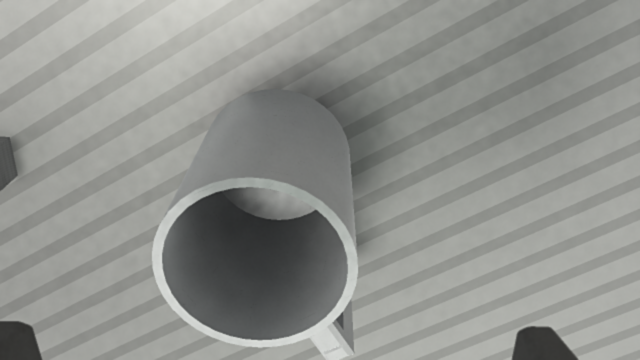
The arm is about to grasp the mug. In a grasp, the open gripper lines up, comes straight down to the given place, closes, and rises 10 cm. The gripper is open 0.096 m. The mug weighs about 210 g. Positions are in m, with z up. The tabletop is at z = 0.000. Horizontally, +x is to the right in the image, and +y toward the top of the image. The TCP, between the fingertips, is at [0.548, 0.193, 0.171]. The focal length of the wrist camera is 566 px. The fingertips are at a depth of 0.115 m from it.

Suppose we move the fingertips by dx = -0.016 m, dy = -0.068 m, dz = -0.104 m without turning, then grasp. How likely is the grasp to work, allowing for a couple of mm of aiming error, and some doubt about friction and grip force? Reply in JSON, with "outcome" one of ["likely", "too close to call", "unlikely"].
{"outcome": "too close to call"}
